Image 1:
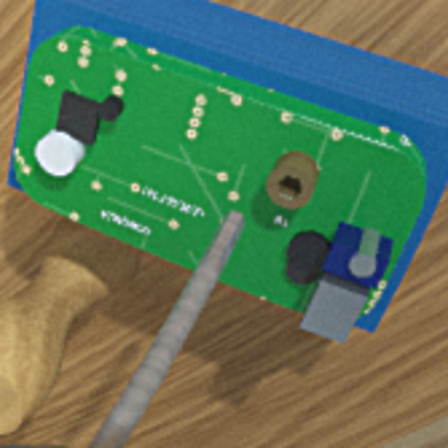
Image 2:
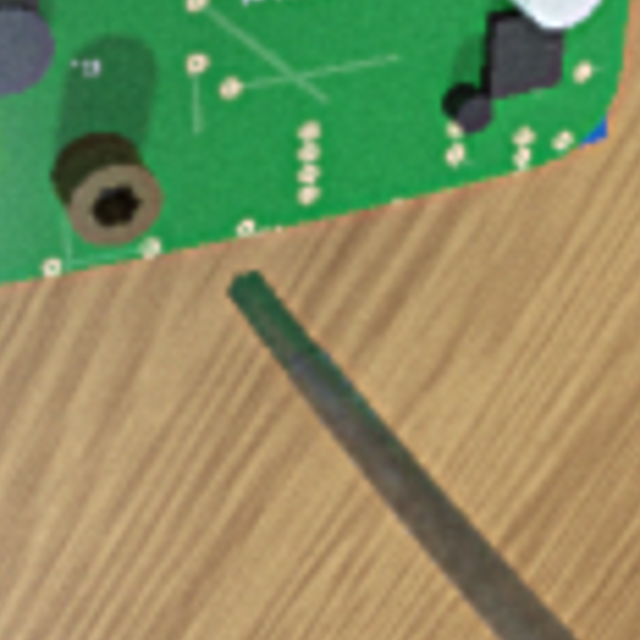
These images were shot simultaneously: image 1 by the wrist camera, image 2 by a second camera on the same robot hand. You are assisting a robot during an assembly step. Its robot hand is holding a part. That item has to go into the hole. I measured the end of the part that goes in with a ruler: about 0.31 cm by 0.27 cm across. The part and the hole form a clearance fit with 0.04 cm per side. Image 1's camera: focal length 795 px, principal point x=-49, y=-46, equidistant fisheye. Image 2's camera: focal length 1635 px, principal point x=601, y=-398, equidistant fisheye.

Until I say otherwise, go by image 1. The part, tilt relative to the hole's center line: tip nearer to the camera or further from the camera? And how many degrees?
nearer, 5°

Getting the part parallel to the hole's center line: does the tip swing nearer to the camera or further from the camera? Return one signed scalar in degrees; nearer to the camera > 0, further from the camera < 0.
-5
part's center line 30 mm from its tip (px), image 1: x=147, y=378
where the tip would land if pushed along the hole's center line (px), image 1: x=257, y=176

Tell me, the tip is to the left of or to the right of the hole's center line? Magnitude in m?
left, 0.0051 m

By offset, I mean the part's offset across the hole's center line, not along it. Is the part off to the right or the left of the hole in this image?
The left
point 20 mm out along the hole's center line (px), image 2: x=220, y=378
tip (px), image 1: x=235, y=218
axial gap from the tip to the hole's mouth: 0.0119 m
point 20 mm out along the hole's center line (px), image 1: x=255, y=266

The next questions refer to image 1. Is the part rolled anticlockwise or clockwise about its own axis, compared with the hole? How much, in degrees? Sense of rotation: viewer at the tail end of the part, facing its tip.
Unclear from this view: probably between 25° clockwise and 9° anticlockwise. A closer look or another angle would help.
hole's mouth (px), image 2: x=116, y=206
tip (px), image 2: x=246, y=286
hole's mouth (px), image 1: x=289, y=187
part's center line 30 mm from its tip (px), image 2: x=469, y=561
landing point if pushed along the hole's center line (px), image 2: x=183, y=192
